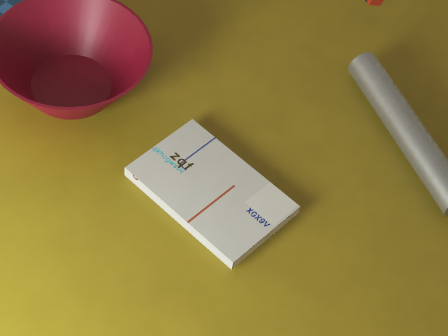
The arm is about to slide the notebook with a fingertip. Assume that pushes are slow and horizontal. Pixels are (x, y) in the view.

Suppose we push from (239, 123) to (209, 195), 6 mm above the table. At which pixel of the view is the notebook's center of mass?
(210, 190)

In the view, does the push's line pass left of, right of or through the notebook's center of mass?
Through it

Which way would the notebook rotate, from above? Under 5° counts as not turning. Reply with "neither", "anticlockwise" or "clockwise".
neither
